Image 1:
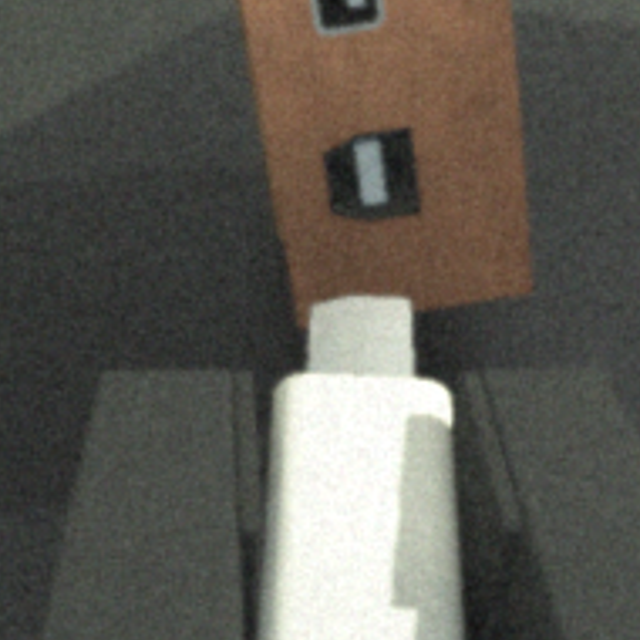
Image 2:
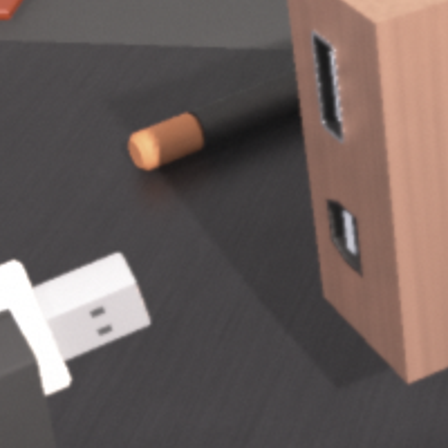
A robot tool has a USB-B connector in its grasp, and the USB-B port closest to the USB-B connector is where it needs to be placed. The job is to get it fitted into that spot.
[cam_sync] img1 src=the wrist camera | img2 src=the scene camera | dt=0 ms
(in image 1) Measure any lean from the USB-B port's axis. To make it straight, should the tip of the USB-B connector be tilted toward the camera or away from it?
The tip should be tilted 8° away from the camera.

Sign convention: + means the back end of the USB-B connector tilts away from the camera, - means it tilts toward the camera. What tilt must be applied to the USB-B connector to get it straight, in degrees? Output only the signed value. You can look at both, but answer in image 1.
-8

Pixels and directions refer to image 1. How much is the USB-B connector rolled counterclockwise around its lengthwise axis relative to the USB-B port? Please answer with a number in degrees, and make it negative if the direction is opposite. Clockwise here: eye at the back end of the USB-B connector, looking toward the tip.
-10

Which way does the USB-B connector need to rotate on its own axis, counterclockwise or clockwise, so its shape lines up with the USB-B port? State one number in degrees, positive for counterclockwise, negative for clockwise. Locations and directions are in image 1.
10

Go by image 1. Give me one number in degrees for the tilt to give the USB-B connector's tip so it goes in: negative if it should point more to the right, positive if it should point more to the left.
+7°

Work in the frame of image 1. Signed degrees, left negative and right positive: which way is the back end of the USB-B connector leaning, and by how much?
-7°

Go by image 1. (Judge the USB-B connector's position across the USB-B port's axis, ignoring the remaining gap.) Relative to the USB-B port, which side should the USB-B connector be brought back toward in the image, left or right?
Right

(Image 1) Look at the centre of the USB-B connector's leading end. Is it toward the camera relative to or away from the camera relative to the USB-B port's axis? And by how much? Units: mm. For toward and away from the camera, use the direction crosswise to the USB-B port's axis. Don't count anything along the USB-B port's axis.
1 mm toward

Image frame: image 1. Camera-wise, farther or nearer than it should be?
Nearer

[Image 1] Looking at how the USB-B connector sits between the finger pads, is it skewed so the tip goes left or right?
Right
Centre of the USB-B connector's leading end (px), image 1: (357, 334)
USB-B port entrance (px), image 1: (371, 177)
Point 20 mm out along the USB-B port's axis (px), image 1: (398, 284)
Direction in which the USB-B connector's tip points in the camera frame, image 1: [0.06, -0.68, 0.73]
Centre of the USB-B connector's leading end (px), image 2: (134, 284)
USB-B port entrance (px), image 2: (344, 233)
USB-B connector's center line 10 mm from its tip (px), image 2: (60, 315)
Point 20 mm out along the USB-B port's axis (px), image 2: (206, 284)
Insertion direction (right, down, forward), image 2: [0.87, -0.33, 0.37]
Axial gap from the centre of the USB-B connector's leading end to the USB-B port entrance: 28 mm
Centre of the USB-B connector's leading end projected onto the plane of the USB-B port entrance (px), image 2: (329, 214)
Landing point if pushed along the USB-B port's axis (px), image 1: (327, 175)
